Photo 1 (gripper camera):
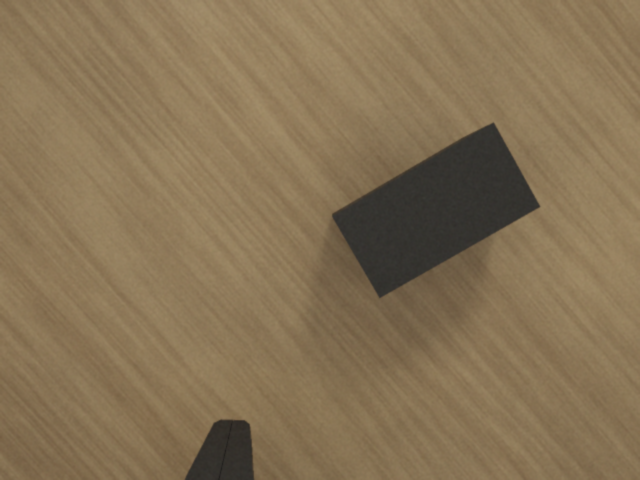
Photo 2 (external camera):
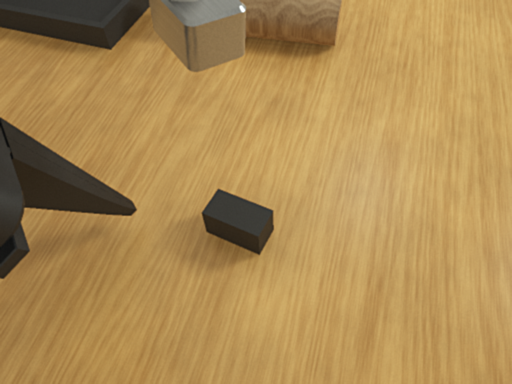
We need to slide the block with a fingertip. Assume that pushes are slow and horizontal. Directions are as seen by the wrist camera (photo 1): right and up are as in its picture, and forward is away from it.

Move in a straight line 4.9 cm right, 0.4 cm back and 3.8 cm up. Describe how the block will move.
It slides along with almost no turn.

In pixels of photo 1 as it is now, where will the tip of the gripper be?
(438, 271)

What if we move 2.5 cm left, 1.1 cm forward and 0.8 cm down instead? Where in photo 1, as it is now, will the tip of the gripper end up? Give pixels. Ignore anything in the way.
(148, 439)
